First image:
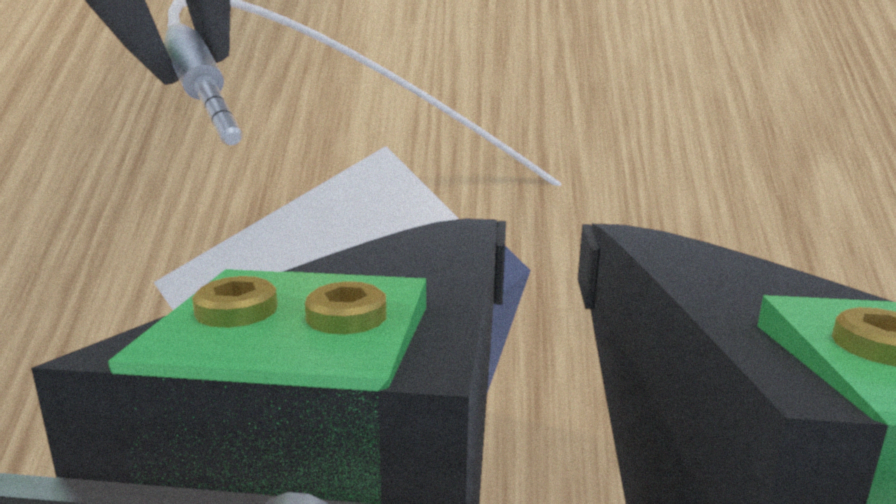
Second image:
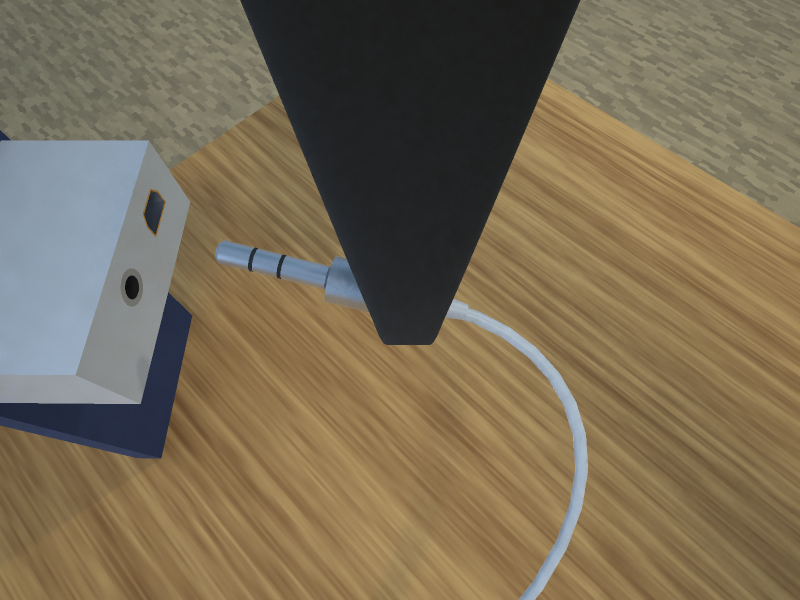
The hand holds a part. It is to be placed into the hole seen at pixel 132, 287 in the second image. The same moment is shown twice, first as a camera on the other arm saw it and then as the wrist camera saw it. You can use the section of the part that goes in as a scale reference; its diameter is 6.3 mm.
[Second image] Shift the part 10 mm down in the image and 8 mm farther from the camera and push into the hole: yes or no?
No. Tilt the part's tail end 13.7° up in the image, pivoting on its tip. Then make that move, and guide it straight in.
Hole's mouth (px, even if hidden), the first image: (307, 218)
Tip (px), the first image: (232, 138)
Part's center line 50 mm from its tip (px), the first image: (186, 50)
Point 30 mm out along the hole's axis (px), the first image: (252, 154)
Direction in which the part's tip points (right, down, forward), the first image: [0.49, 0.68, -0.54]
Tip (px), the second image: (218, 251)
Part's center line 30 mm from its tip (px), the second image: (330, 278)
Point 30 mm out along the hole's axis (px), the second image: (238, 287)
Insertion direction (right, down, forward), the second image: [-1.00, 0.00, 0.02]
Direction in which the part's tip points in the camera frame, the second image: [-0.97, -0.24, -0.03]
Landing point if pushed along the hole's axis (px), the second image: (112, 250)
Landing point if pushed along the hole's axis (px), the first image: (287, 201)

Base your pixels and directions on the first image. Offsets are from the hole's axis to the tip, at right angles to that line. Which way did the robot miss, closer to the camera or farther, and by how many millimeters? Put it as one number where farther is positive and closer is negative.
-13 mm

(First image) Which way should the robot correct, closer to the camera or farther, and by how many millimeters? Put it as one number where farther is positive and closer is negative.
+13 mm
